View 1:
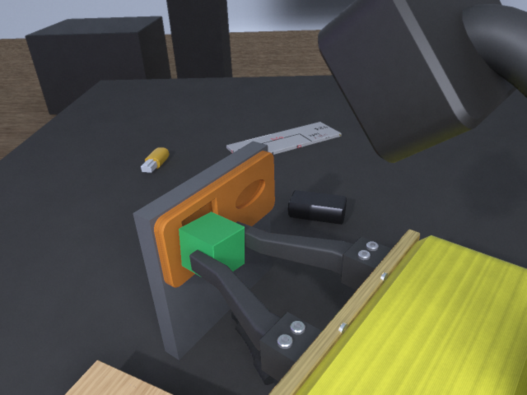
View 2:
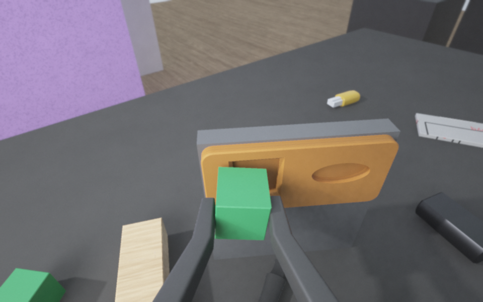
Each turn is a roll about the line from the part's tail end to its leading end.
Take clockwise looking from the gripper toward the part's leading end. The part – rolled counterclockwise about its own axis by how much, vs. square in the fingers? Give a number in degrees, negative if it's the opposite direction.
-5

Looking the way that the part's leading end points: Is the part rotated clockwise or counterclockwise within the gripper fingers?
Clockwise

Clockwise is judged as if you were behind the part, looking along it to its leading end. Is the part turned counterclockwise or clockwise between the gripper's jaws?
Clockwise
